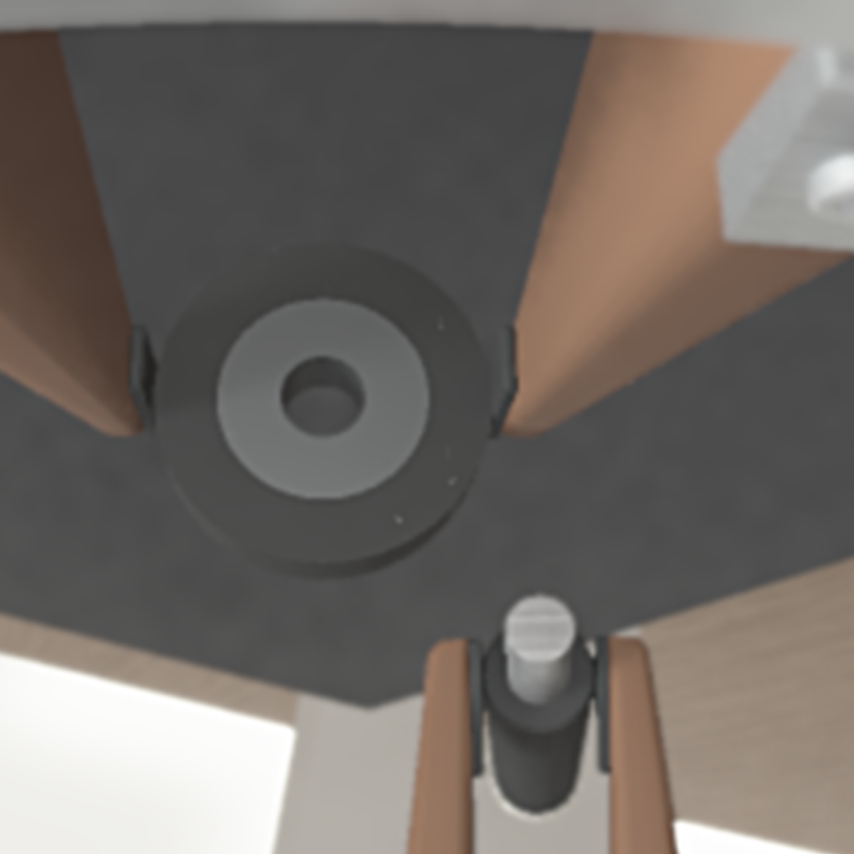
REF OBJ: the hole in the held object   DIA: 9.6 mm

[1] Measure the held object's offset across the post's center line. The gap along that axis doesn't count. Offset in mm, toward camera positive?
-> -26.9 mm

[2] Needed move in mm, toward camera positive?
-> 26.9 mm

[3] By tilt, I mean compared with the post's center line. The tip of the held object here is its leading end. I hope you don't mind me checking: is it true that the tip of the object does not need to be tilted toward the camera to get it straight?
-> No

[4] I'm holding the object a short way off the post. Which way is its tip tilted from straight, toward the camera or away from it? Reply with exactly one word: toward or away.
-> away

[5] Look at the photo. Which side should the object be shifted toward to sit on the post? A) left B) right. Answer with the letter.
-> B

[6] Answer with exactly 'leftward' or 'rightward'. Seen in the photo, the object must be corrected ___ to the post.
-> rightward

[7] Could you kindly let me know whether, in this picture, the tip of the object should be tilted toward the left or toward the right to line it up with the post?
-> The tip should be tilted toward the right.
